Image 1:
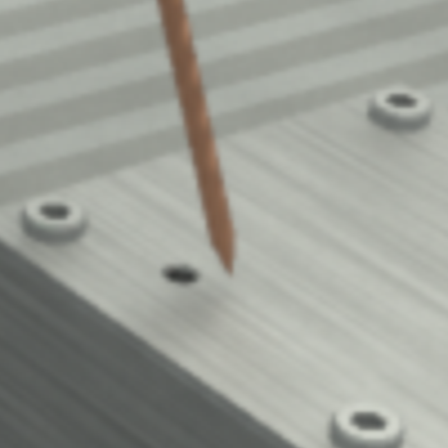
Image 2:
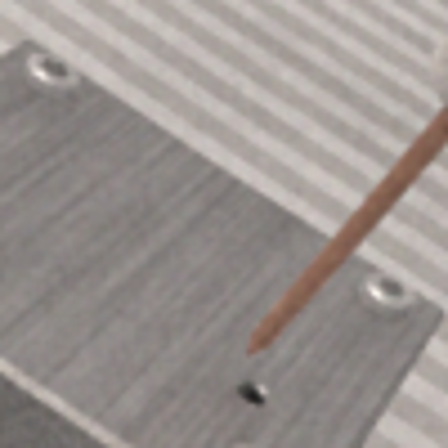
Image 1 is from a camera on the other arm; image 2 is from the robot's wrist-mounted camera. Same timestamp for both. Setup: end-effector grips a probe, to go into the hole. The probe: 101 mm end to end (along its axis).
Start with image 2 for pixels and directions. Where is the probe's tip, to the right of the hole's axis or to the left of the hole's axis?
Left
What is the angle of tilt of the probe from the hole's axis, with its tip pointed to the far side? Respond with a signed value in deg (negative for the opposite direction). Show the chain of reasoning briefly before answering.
If it were straight, the probe would be seen about 57° from end-on
It's seen about 39° from end-on
Its rear end leans 57 - 39 = 18° to the near side, so its tip points to the far side
Answer: +18
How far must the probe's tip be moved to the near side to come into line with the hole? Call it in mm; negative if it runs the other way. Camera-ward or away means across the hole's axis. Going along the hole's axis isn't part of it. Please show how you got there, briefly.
Image 2: tip at (246,355), hole at (253,392)
Image 1: tip at (230,275), hole at (180,273)
Let g be the gap along the axis, d the offset away from image 2's camera, and s the offset to the right in image 2
s ≈ -2.0 mm
In image 2 it looks 2.4 mm out along the axis: 0.83 g + 0.55 d = 2.4
In image 1 it looks 0.3 mm out along the axis: 0.87 g - 0.33 d - 0.38 s = 0.3
Solving: g = 0.7 mm, d = 3.3 mm
Answer: +3.3
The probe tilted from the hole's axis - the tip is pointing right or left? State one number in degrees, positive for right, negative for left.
-7
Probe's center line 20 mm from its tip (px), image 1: (178,37)
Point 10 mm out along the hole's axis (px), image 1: (195,162)
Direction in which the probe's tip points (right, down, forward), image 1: [0.28, 0.90, 0.33]
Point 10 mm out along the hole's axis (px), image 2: (306,304)
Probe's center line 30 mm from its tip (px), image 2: (414,161)
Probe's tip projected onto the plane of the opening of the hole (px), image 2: (243,361)
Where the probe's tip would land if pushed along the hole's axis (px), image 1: (229,283)
